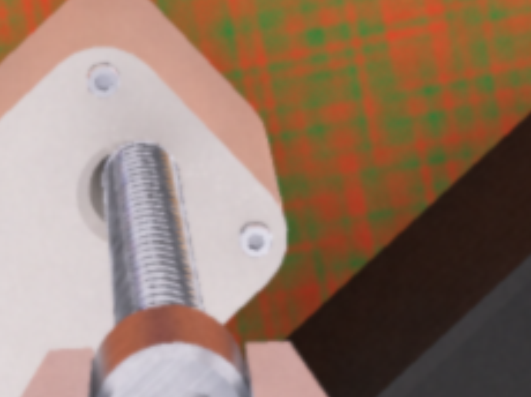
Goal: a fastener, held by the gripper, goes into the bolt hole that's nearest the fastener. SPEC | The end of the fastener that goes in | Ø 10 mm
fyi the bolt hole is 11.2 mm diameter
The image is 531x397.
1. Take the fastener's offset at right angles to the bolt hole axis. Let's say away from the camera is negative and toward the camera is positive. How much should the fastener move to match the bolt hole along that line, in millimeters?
-4.7 mm
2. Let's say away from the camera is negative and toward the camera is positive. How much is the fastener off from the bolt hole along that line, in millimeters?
+4.7 mm
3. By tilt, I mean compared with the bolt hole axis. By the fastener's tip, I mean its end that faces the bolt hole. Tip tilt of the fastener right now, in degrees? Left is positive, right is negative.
+4°
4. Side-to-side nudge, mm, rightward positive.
-1.3 mm
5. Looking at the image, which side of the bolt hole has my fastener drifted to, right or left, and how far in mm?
Right, 1.3 mm
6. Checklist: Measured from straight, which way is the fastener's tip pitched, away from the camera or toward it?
The tip is pitched 4° toward the camera.
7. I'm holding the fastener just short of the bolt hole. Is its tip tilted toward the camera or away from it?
Toward the camera.
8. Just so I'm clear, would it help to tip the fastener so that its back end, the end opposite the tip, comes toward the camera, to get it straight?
Yes
